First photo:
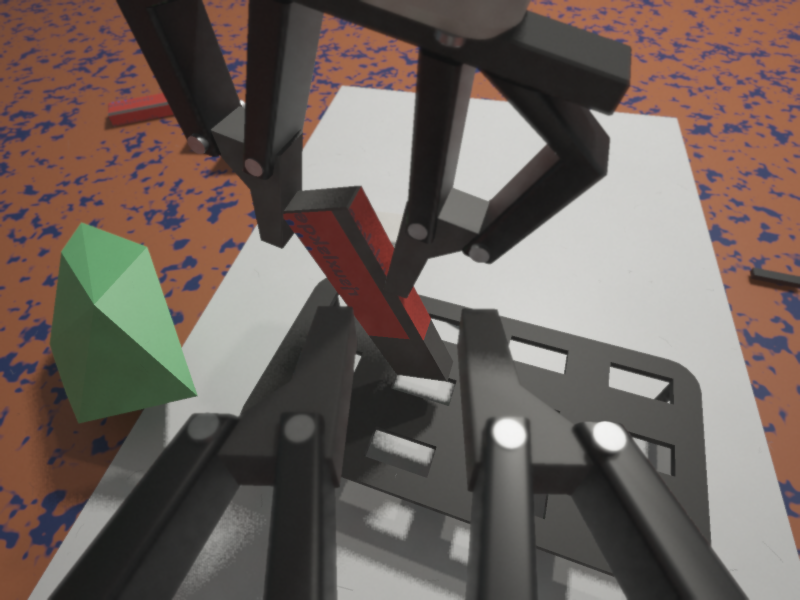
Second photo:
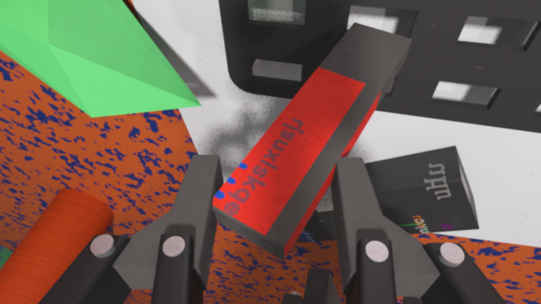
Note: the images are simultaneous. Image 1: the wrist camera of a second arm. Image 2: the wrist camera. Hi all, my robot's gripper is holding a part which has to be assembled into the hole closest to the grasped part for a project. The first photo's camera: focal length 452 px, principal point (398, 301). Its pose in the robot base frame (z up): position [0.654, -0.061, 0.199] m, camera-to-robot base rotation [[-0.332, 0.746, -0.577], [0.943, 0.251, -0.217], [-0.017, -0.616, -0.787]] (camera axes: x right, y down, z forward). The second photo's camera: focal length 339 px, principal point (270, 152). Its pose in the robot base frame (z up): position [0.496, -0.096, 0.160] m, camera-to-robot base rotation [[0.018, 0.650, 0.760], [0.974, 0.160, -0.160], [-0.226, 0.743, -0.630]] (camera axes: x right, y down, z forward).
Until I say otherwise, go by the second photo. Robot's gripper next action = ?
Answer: Swing the part's back end 20° right, pivoting on its tip. Then slide it straight in.

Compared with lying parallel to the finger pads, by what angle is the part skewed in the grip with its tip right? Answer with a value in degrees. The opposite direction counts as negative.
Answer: 30
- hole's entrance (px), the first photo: (423, 384)
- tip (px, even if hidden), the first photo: (425, 369)
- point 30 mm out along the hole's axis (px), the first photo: (426, 345)
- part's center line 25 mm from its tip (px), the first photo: (403, 334)
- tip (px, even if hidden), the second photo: (380, 40)
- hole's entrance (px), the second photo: (380, 22)
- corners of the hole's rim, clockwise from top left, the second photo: (350, 4), (419, 10), (409, 40), (346, 33)
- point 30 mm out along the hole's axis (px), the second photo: (378, 66)
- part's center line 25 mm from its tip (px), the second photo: (352, 79)
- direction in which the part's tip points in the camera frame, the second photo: [0.53, -0.70, 0.48]
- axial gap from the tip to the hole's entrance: 0.0129 m
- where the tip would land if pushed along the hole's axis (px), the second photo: (381, 22)
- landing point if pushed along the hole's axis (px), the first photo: (424, 384)
